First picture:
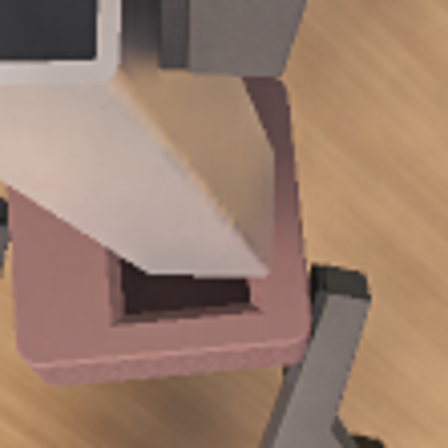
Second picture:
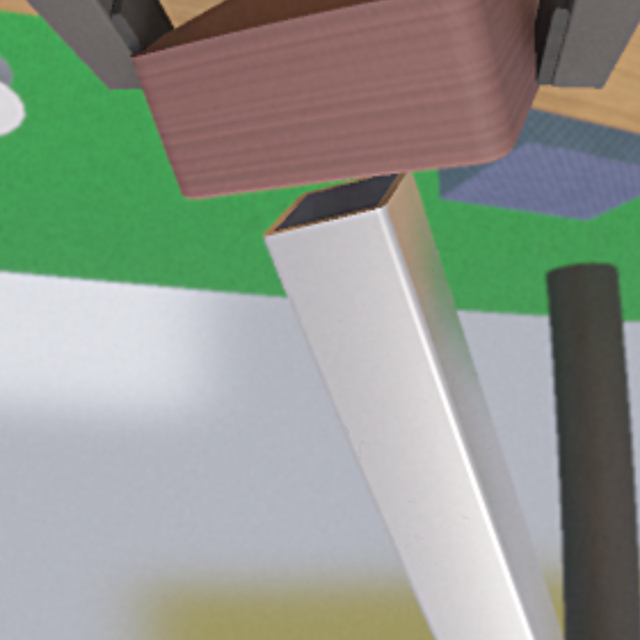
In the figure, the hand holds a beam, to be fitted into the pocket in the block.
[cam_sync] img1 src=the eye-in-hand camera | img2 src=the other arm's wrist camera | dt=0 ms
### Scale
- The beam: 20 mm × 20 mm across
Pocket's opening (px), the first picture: (181, 244)
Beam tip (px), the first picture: (209, 211)
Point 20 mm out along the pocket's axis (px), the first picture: (173, 212)
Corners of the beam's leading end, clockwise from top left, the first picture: (147, 147), (275, 148), (272, 276), (143, 274)
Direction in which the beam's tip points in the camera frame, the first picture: [0.10, 0.05, 0.99]
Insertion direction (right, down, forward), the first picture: [0.02, 0.17, 0.99]
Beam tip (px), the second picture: (339, 199)
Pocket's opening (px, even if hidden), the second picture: (344, 132)
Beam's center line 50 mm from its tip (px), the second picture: (433, 458)
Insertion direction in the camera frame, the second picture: [-0.24, -0.86, -0.46]
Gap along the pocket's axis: 11.5 mm
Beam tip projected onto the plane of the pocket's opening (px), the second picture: (317, 132)
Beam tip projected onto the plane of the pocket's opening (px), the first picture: (212, 229)

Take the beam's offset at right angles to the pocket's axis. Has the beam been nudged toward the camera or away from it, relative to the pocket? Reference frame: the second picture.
Away from it

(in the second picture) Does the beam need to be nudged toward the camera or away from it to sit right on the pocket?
Toward it

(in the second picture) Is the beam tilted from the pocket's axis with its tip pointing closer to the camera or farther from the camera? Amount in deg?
Farther, 8 deg

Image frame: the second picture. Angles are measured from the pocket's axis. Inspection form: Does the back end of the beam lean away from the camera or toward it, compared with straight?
The back end leans 8° toward the camera.

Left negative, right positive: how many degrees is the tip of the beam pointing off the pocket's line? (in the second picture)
-2°

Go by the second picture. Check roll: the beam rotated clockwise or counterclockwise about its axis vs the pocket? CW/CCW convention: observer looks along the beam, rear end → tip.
Clockwise
